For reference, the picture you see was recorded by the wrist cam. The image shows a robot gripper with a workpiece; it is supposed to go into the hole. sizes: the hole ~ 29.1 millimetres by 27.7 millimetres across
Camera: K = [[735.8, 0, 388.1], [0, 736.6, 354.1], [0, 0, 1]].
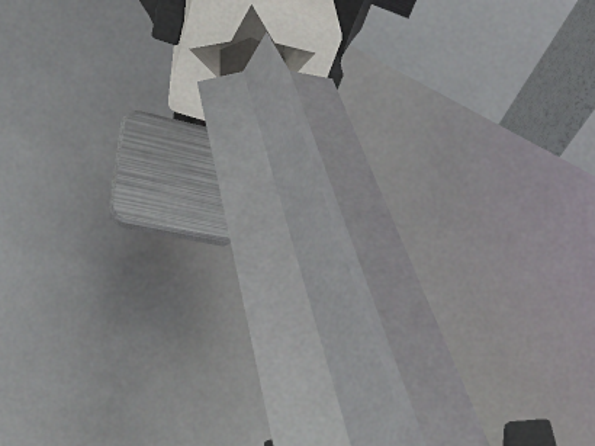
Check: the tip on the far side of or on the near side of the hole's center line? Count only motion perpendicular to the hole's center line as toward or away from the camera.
near side
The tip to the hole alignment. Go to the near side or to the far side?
far side
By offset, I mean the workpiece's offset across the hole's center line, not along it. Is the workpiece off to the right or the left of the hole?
It's off to the right.
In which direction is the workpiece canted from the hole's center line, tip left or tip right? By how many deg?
left, 7 deg
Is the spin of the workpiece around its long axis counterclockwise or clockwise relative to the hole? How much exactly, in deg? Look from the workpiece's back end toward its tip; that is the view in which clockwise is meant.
clockwise, 1 deg
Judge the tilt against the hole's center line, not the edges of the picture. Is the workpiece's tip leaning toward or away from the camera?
It's leaning toward the camera.
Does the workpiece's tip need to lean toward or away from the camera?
It needs to lean away from the camera.
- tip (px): (265, 98)
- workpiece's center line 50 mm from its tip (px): (314, 253)
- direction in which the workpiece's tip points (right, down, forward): [-0.27, -0.74, 0.61]
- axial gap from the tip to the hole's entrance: 21.2 mm
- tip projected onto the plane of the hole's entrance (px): (262, 54)
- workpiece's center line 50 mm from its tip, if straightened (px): (277, 244)
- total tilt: 8 deg
